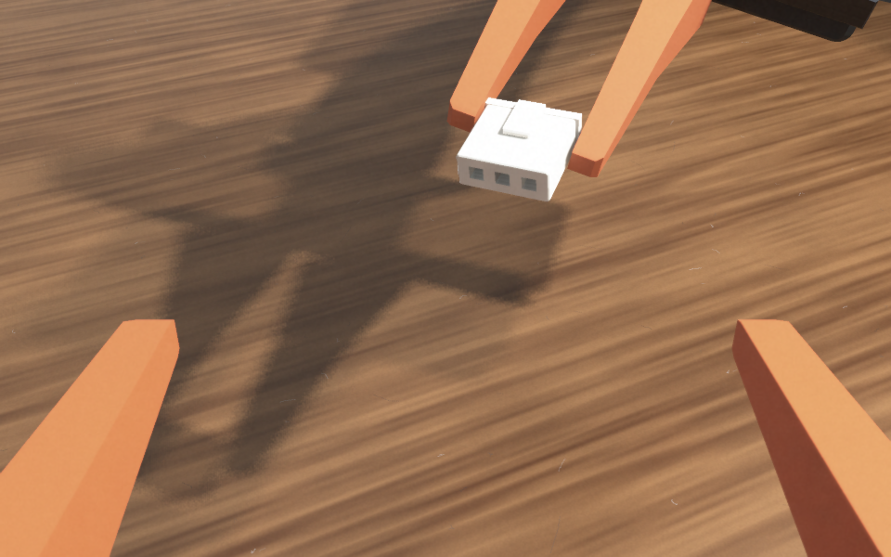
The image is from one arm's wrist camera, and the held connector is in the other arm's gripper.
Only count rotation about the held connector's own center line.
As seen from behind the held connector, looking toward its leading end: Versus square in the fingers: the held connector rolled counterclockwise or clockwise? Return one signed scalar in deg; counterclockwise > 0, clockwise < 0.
-13
